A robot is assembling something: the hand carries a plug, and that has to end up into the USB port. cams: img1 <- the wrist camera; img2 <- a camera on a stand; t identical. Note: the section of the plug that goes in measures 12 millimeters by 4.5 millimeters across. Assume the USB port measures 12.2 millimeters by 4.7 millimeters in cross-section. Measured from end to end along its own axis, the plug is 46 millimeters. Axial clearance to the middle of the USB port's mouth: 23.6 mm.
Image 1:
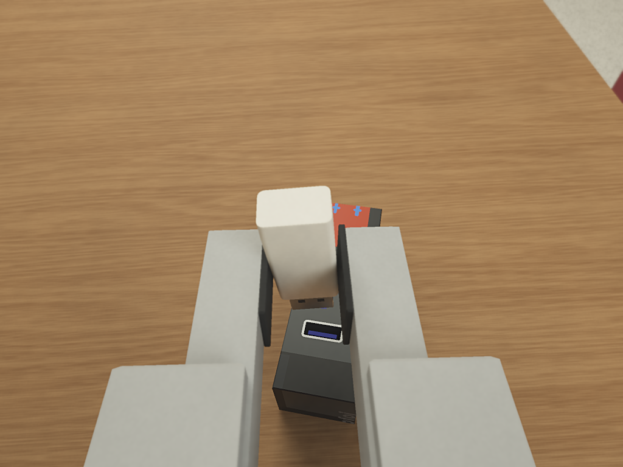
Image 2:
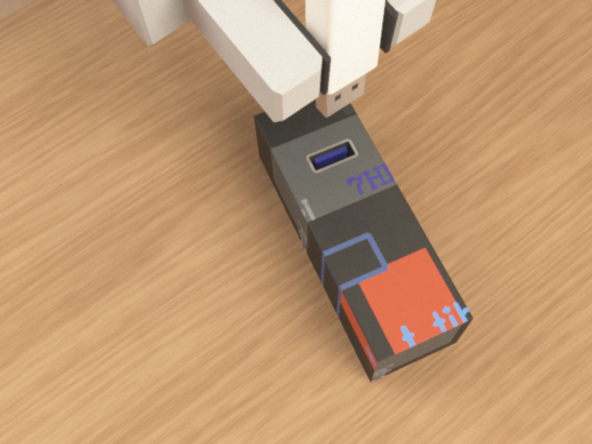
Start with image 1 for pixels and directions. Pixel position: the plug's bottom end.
(312, 301)
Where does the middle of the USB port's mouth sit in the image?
(322, 331)
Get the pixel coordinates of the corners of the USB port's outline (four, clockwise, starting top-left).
(306, 321), (342, 327), (339, 340), (303, 334)
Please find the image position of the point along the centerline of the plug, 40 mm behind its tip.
(297, 223)
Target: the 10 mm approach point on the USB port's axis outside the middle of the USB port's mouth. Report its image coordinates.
(322, 317)
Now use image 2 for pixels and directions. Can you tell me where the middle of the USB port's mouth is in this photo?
(332, 155)
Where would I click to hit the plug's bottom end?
(339, 100)
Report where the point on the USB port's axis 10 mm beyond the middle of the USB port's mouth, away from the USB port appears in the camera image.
(333, 137)
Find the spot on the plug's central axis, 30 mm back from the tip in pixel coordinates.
(344, 14)
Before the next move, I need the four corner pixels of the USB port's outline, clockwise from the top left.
(308, 157), (348, 140), (355, 154), (315, 171)
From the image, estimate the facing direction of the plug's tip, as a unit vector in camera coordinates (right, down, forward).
[0.02, 0.48, 0.88]
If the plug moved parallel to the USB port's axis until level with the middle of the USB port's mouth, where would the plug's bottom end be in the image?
(336, 147)
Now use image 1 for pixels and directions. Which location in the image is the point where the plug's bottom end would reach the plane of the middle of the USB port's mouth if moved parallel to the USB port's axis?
(314, 335)
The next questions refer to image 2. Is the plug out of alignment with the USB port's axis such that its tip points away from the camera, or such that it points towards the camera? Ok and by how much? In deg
Towards, 4.8°
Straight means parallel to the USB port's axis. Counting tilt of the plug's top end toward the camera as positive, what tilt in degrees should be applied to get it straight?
4.8°
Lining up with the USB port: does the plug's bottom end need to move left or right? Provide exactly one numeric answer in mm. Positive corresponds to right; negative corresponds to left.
-1
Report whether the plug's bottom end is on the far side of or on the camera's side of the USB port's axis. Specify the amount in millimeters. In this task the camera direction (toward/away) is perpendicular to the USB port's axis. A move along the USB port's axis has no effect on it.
Far side, 3 mm
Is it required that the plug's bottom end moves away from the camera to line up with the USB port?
No
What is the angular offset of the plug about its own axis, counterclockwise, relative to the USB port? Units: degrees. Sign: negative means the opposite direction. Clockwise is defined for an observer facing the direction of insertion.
12.4
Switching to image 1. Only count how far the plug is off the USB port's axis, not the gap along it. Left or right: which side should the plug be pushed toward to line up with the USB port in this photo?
right
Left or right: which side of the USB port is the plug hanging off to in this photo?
left
